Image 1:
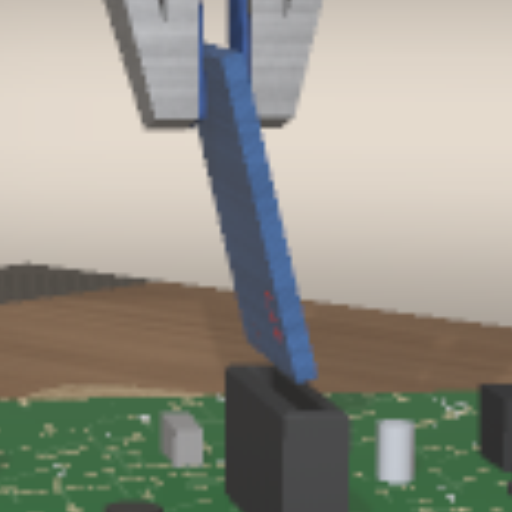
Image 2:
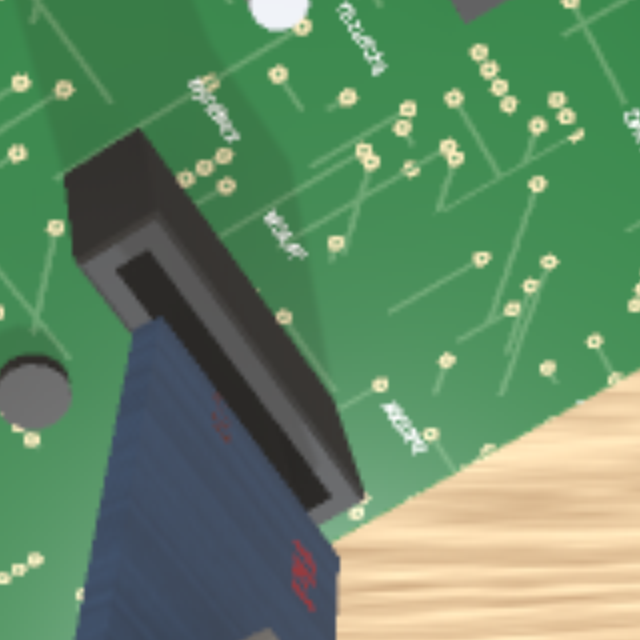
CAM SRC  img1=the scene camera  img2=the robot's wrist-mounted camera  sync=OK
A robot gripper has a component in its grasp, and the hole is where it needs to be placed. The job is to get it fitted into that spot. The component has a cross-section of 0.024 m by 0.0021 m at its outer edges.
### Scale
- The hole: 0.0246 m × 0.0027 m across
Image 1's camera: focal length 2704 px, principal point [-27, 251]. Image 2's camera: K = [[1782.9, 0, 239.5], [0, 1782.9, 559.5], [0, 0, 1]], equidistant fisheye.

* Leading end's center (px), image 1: [281, 360]
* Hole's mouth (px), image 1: [284, 387]
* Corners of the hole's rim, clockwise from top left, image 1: [246, 367], [271, 366], [326, 409], [299, 410]
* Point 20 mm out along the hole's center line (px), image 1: [287, 189]
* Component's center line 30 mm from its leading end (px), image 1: [213, 67]
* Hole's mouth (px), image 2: [229, 388]
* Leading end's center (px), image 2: [242, 446]
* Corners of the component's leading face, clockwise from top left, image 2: [134, 326], [161, 314], [339, 554], [314, 564]
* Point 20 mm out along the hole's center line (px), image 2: [272, 566]
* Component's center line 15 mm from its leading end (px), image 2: [224, 605]
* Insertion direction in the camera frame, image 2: [-0.13, -0.60, 0.79]
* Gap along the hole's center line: 3.2 mm
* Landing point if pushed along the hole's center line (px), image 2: [236, 420]
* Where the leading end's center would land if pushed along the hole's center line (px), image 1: [280, 392]
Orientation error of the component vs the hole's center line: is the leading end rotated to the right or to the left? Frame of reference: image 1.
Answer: Right
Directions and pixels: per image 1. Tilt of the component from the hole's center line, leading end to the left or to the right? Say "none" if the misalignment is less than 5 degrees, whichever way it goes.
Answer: Right
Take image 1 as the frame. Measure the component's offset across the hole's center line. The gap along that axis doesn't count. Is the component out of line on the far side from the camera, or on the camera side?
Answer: On the camera side, 2.7 mm.
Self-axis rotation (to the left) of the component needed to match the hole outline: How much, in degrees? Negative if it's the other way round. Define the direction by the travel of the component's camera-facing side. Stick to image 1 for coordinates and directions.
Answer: -0.4
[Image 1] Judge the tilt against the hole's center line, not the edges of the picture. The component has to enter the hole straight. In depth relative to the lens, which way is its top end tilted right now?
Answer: Toward the lens
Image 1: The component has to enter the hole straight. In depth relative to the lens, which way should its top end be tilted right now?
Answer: Away from the lens
